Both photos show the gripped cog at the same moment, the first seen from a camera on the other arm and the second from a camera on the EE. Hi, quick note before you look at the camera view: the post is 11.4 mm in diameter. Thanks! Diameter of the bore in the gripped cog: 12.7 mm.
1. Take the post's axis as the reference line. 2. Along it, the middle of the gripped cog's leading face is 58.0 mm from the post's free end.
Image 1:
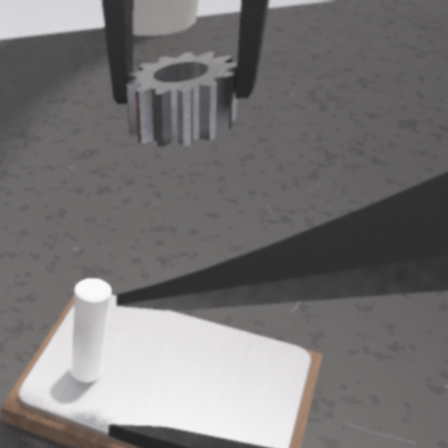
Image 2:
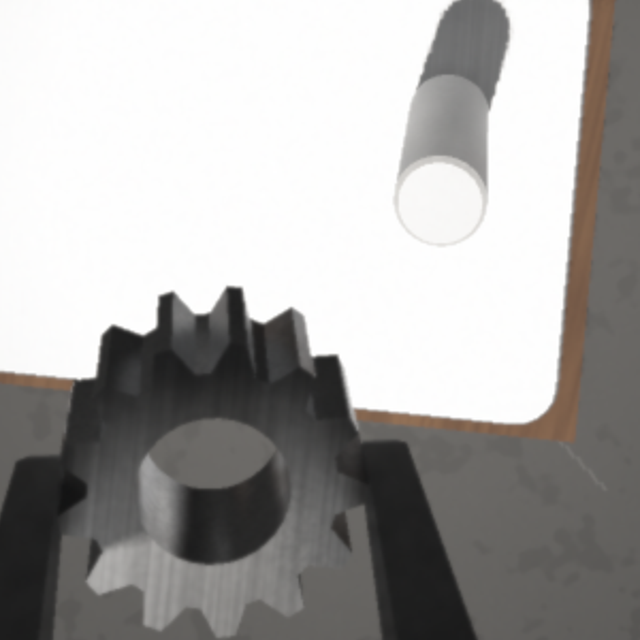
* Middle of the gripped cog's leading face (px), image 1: (180, 123)
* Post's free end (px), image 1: (93, 288)
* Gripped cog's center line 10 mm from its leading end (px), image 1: (180, 84)
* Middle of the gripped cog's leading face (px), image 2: (211, 421)
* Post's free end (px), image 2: (440, 203)
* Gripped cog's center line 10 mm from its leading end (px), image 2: (212, 475)
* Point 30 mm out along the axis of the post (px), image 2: (431, 298)
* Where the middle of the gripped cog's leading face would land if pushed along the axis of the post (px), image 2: (287, 207)
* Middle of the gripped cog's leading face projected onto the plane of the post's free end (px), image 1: (150, 299)
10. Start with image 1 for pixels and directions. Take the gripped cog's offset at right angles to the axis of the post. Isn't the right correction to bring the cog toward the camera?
No
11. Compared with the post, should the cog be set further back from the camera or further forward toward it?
Further back
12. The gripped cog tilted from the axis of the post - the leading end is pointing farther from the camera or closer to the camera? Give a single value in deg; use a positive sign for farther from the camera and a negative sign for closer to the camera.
-2
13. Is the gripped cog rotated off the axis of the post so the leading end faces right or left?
Right
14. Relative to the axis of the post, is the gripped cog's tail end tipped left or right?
Left
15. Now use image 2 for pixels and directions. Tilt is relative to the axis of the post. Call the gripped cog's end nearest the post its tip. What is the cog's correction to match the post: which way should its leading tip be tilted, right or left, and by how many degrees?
Right, 9 degrees
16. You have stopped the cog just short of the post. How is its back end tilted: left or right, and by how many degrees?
Right, 9°
